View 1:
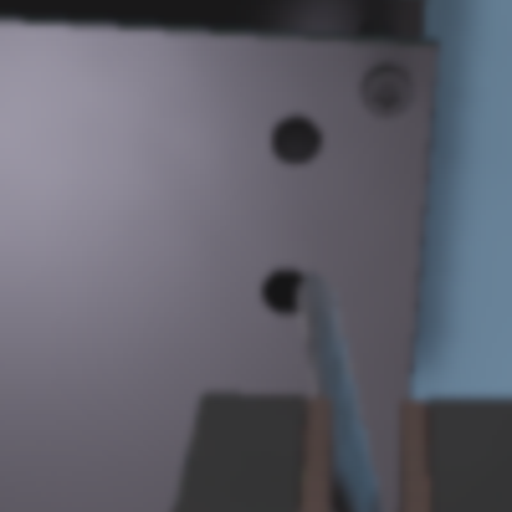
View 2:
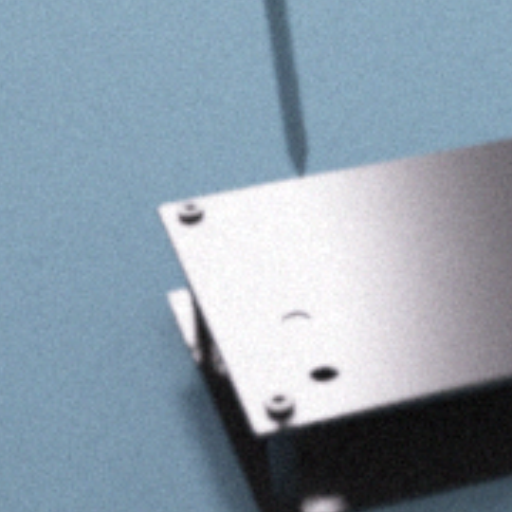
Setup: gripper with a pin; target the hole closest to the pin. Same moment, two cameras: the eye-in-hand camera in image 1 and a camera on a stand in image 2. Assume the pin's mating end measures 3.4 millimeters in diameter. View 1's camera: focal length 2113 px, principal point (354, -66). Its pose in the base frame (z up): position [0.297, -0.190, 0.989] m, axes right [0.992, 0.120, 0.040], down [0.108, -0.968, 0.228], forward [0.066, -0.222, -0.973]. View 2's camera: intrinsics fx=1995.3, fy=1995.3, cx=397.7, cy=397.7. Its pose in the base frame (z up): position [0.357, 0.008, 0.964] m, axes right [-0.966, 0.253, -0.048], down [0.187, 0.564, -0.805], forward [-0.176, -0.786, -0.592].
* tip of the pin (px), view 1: (311, 274)
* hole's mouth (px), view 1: (296, 140)
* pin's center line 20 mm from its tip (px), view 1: (329, 365)
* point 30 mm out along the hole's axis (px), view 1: (300, 240)
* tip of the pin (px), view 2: (301, 179)
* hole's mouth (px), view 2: (324, 374)
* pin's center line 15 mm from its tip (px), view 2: (289, 96)
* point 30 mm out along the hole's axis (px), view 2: (311, 223)
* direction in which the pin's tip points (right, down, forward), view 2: [0.10, 0.79, 0.61]
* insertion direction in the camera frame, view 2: [0.05, 0.80, 0.59]
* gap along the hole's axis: 38.3 mm
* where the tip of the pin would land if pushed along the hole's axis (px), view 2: (319, 375)
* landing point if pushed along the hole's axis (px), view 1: (304, 140)
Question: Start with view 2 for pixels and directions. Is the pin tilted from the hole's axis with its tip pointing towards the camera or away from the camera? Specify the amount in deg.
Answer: 1° away
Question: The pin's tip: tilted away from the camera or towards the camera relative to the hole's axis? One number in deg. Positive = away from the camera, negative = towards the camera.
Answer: 1
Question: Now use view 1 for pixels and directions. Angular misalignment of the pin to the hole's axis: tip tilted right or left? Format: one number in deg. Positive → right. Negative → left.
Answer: -3
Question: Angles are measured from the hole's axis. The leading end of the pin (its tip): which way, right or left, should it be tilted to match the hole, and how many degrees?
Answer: Right, 3°
